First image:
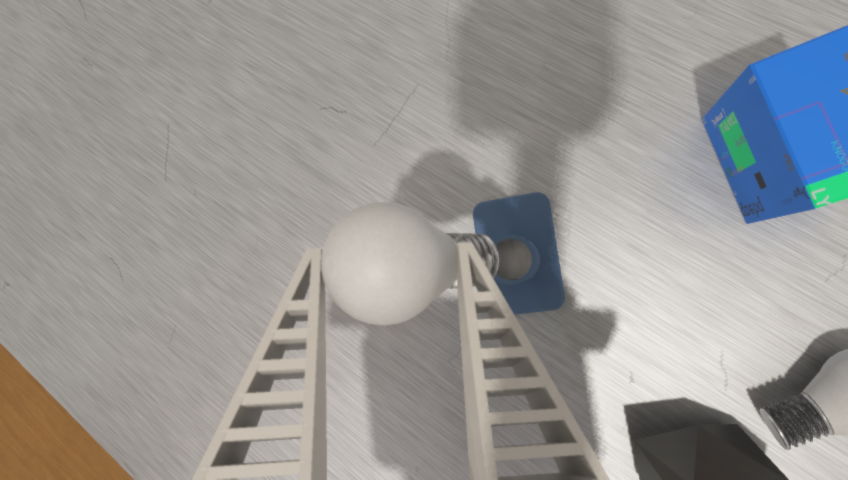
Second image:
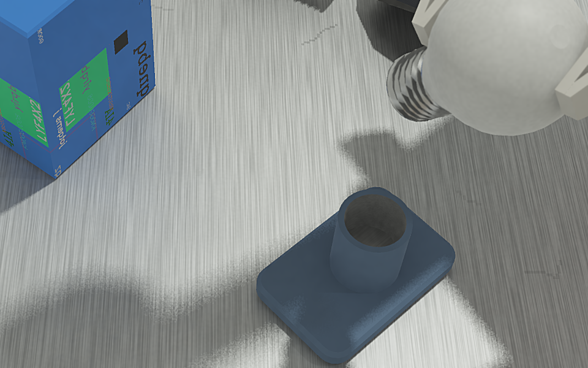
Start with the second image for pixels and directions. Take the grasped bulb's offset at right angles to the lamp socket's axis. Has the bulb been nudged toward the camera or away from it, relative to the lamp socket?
Toward it
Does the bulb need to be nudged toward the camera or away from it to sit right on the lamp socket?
Away from it
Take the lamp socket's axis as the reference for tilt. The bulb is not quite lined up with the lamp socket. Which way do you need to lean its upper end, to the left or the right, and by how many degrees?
To the left, 26.6°
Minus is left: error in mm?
1.1 mm
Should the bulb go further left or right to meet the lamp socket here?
left
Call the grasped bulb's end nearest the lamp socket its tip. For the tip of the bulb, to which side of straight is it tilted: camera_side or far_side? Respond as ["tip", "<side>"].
["tip", "far_side"]
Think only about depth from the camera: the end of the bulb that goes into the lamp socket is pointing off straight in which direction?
Away from the camera
